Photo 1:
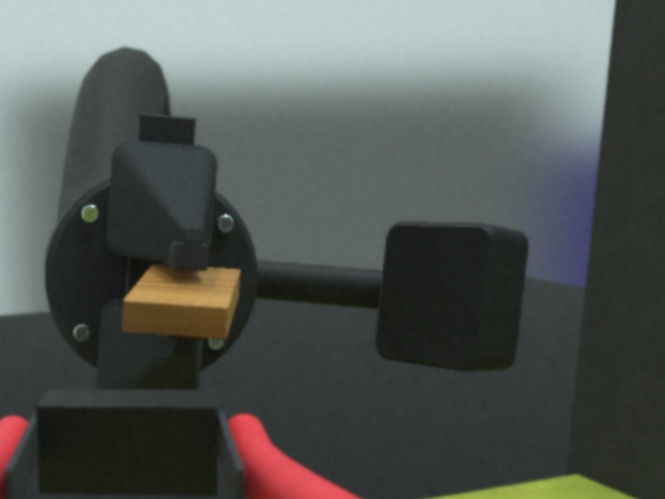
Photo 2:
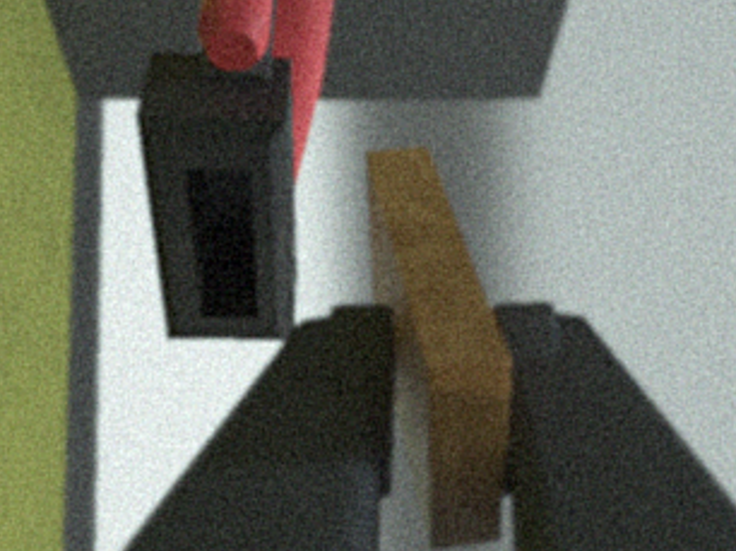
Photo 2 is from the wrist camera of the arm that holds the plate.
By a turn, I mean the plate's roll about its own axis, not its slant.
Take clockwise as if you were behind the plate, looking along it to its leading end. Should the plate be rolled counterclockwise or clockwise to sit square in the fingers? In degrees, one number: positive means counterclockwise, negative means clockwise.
1
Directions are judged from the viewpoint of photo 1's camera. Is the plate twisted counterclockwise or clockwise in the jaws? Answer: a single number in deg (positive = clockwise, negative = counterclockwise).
-1
